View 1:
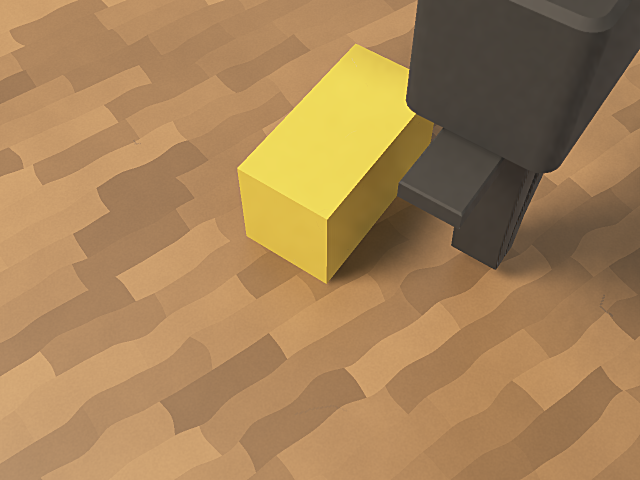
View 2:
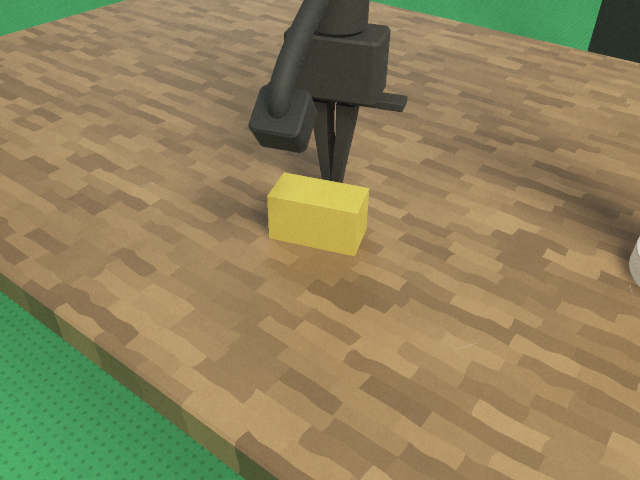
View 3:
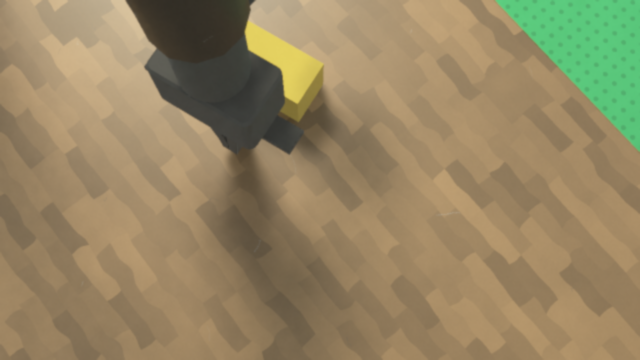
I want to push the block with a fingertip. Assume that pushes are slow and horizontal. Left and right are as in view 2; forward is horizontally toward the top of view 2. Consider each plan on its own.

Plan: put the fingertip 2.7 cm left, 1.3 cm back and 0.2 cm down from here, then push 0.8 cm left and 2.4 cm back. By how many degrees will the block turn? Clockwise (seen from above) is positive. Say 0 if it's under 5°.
-22

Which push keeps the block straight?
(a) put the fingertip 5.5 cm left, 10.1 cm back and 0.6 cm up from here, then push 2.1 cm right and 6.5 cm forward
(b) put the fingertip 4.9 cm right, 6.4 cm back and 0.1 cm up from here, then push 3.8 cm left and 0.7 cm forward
(b)

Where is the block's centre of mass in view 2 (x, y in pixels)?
(318, 213)

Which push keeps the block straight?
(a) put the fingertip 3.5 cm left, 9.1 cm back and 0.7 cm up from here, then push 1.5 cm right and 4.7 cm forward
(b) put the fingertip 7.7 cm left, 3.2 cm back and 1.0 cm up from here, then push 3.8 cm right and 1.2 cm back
(b)

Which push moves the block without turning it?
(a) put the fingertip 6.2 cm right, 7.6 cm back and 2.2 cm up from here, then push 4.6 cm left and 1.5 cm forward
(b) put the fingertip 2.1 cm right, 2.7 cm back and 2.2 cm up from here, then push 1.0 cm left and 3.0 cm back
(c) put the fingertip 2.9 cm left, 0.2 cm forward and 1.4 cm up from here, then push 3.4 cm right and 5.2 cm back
(a)

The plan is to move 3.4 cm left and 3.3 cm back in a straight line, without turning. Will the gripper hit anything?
Yes

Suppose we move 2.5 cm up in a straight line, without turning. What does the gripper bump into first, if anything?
Nothing

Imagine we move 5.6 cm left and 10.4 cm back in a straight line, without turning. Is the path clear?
No
